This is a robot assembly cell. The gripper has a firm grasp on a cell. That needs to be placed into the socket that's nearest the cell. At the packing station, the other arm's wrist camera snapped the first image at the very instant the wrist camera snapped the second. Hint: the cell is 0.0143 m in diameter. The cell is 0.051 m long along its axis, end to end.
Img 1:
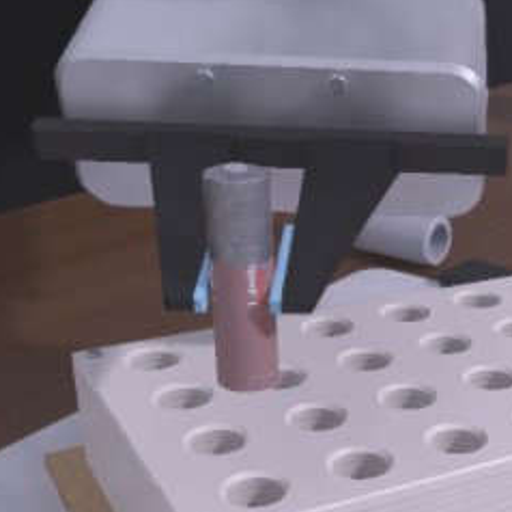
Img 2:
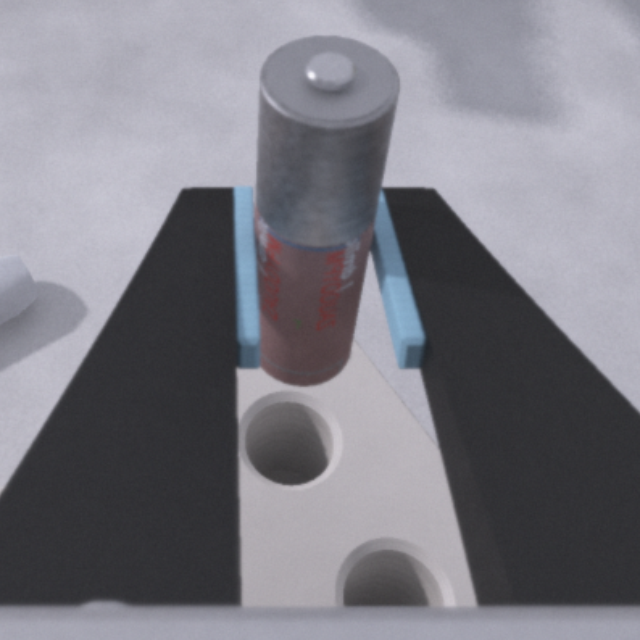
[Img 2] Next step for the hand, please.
It's lined up and straight, so push it straight in.
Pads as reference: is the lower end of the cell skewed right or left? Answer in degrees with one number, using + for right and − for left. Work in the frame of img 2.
0
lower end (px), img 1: (248, 380)
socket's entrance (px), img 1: (254, 488)
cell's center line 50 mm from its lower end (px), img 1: (236, 171)
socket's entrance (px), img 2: (289, 438)
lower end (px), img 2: (300, 343)
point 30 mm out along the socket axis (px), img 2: (300, 339)
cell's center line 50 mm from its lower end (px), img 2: (329, 76)
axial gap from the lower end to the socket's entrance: 29.6 mm
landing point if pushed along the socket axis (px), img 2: (289, 439)
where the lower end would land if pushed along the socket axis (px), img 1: (255, 487)
